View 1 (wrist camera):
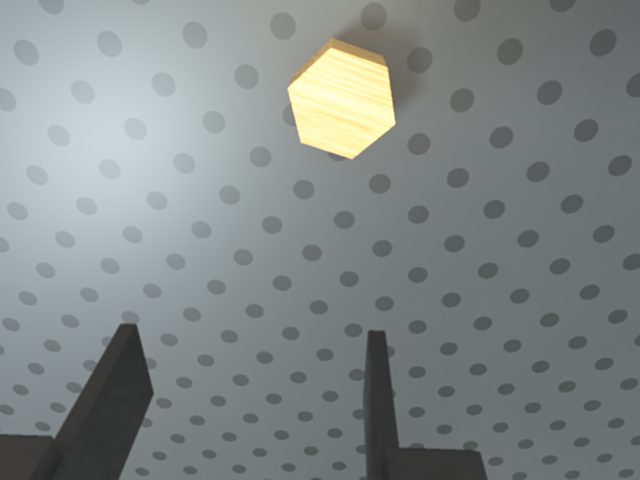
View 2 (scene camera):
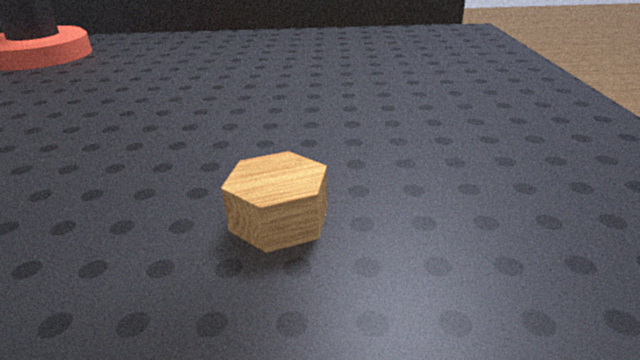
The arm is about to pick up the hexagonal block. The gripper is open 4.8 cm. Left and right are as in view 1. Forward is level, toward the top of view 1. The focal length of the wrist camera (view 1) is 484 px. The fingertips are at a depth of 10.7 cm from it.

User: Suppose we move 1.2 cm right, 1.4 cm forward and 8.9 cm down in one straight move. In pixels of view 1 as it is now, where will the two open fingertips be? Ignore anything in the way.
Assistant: (256, 151) and (389, 153)

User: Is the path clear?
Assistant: Yes

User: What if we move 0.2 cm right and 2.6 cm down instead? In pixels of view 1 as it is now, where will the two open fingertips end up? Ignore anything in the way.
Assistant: (186, 288) and (367, 292)

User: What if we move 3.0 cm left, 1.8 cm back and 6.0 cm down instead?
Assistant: (129, 268) and (267, 271)

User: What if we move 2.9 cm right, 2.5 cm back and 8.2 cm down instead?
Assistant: (302, 252) and (426, 255)

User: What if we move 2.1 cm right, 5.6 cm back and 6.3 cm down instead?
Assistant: (281, 344) and (404, 347)

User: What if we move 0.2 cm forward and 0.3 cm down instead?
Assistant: (149, 339) and (363, 346)
